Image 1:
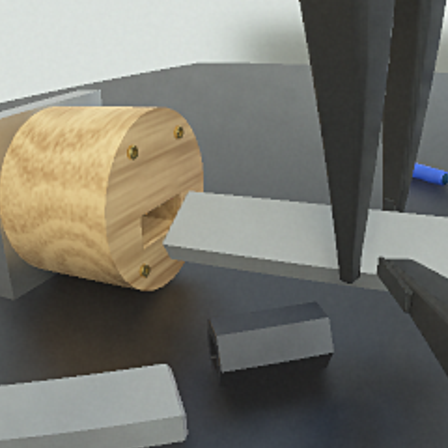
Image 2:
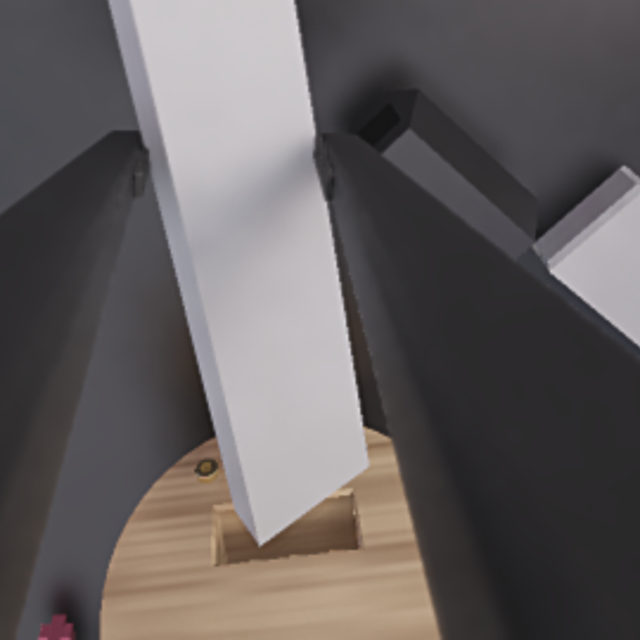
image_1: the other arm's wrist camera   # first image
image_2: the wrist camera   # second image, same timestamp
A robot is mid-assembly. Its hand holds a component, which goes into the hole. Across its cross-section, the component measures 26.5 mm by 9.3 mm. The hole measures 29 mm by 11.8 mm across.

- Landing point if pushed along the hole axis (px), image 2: [310, 528]
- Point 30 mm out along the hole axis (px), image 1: [229, 228]
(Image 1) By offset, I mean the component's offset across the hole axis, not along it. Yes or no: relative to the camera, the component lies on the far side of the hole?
No
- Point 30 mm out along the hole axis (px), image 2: [263, 412]
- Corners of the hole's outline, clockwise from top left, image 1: [141, 218], [179, 195], [181, 221], [144, 246]
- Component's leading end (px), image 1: [177, 224]
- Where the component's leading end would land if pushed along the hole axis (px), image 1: [155, 221]
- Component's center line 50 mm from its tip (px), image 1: [300, 239]
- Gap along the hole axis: 9.9 mm
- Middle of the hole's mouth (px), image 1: [162, 219]
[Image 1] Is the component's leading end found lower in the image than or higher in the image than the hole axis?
Lower
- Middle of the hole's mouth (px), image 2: [284, 525]
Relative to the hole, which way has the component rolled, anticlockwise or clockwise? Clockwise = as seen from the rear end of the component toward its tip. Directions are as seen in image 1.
Anticlockwise
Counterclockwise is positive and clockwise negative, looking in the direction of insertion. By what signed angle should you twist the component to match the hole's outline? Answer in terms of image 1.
-31°
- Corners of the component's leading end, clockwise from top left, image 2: [244, 515], [340, 448], [361, 470], [263, 541]
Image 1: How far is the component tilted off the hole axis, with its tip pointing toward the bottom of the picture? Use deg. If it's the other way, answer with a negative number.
0
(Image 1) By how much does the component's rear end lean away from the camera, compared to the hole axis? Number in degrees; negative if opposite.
1
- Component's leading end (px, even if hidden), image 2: [303, 492]
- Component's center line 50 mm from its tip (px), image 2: [261, 282]
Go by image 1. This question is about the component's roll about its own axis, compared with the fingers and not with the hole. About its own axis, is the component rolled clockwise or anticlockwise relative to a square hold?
Anticlockwise
